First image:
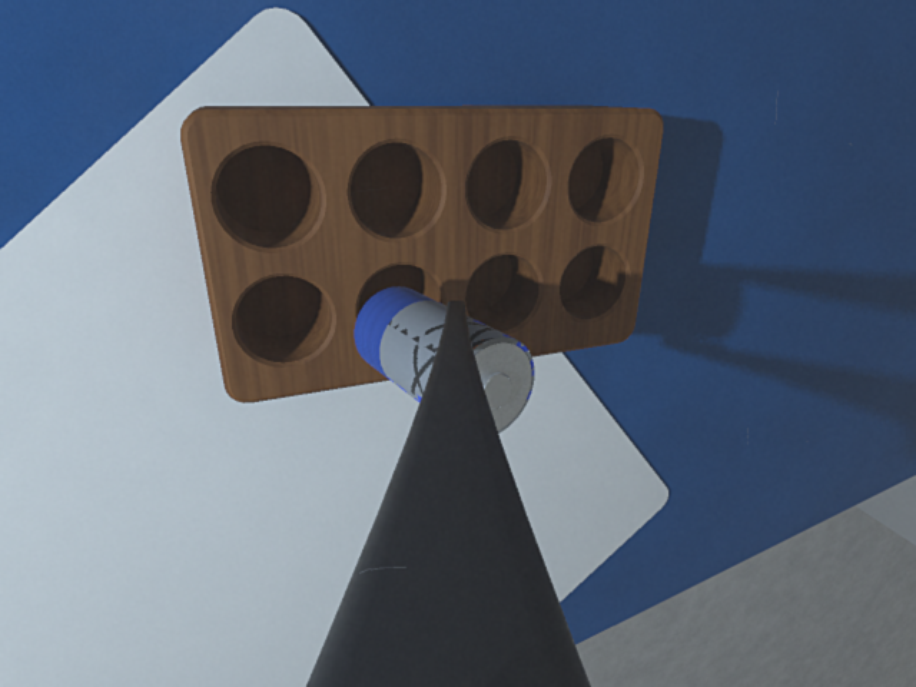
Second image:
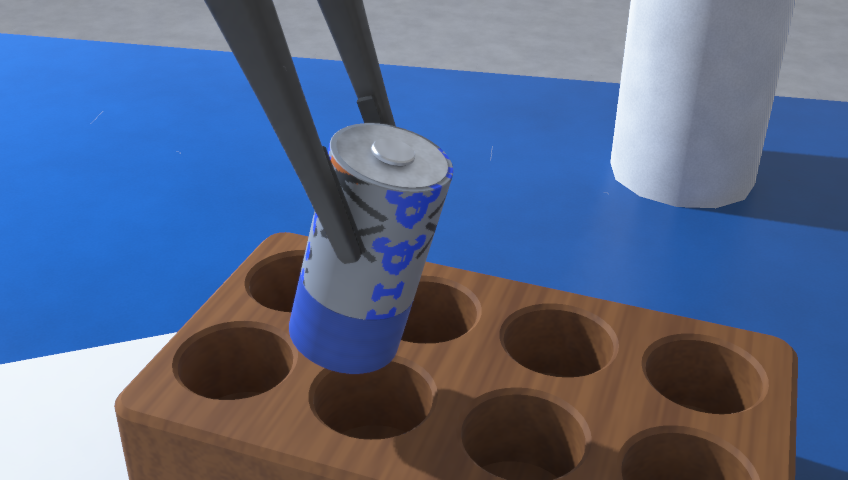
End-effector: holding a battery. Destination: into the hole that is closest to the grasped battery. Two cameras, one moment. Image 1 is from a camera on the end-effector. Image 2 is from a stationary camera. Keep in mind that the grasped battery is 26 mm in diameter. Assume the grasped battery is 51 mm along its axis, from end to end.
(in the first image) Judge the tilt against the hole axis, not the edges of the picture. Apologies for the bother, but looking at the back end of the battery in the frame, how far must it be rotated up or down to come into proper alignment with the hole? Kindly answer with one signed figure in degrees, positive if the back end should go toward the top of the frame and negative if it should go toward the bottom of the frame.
-1.6°
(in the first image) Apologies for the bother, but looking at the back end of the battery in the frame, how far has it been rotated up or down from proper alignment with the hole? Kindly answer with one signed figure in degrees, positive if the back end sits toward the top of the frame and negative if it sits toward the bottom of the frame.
+1.6°
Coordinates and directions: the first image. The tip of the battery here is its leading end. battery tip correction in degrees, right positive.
13.1
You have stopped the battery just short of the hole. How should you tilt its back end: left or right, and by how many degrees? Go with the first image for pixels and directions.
Left, 13.1°
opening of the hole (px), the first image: [402, 307]
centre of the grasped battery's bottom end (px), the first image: [393, 328]
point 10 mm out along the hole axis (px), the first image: [410, 318]
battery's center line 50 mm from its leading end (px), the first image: [493, 390]
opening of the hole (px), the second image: [373, 393]
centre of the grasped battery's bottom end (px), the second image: [343, 335]
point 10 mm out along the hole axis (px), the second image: [373, 361]
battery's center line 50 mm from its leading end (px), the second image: [392, 154]
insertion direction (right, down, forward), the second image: [-0.02, 0.85, 0.53]
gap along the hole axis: 15.8 mm
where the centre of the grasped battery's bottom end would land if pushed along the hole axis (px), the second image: [345, 387]
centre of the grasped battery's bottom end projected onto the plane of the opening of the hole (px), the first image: [380, 310]
